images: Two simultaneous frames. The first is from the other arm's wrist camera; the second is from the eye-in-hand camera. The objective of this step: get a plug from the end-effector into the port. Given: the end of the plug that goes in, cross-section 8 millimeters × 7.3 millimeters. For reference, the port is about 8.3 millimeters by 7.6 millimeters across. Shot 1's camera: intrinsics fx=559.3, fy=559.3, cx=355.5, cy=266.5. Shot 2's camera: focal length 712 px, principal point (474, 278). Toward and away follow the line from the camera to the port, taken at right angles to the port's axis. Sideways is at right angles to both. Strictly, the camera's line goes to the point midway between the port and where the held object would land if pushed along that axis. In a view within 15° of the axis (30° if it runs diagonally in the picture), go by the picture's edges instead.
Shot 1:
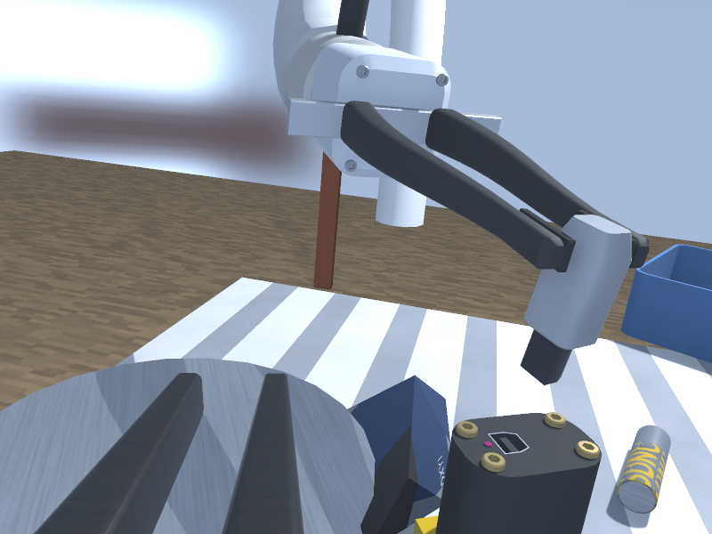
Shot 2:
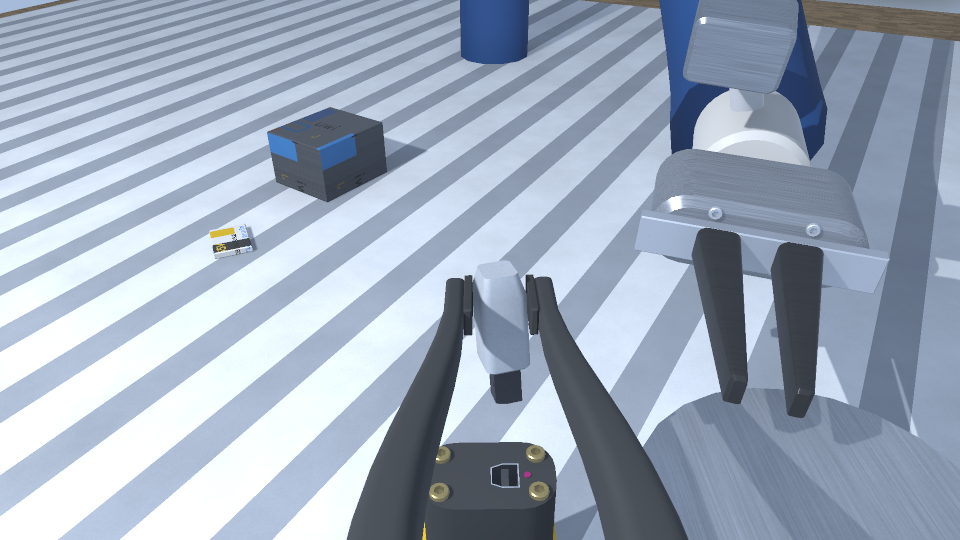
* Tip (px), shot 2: (505, 396)

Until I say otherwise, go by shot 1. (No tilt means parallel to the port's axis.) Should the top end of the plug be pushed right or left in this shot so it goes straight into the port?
Left.

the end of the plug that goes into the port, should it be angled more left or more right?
right

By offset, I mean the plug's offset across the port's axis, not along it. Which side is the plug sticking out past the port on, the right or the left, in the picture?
right

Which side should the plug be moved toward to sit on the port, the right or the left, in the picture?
left
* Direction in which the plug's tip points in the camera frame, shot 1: [-0.19, 0.89, 0.42]
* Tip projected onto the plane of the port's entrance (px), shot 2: (505, 456)
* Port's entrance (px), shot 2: (504, 475)
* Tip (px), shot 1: (541, 373)
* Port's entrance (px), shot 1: (509, 442)
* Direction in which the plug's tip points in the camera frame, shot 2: [0.08, 0.90, 0.42]
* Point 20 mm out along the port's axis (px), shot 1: (523, 375)
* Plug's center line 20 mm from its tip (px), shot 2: (501, 334)
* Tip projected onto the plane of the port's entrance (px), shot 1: (523, 459)
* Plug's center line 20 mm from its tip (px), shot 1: (570, 302)

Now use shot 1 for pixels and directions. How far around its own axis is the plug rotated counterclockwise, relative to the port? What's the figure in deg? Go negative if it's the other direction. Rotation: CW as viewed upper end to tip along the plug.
14.1

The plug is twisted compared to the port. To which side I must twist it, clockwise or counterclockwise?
Clockwise

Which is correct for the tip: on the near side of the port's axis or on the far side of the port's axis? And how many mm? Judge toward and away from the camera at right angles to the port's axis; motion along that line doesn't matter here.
5.9 mm to the near side

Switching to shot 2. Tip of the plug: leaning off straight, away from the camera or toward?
Toward

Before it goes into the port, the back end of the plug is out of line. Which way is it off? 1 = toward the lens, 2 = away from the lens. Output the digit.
2
